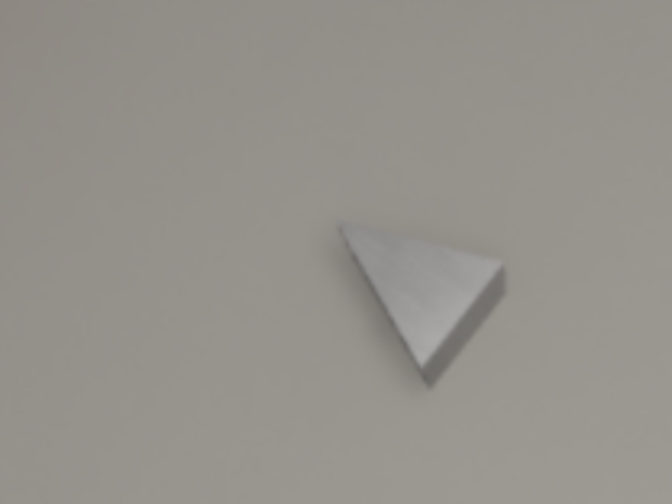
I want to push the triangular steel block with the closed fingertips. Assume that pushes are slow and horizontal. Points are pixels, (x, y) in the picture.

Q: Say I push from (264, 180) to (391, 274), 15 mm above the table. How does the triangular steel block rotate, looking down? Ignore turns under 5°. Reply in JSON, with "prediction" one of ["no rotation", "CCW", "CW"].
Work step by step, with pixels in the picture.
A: In the picture, it goes mostly right.
The center of mass is at (424, 297).
The push's line passes through the center of mass.
Pushing right, through the center of mass, slides it with almost no turn.
Answer: {"prediction": "no rotation"}
